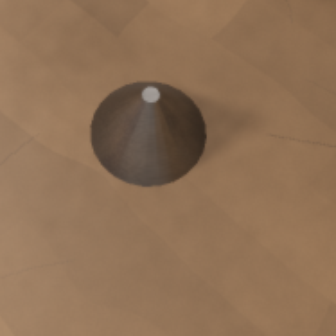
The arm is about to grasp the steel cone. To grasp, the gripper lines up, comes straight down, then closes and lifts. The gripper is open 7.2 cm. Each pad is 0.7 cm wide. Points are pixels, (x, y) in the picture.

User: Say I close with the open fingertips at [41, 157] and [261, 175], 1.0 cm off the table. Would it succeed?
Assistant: No.
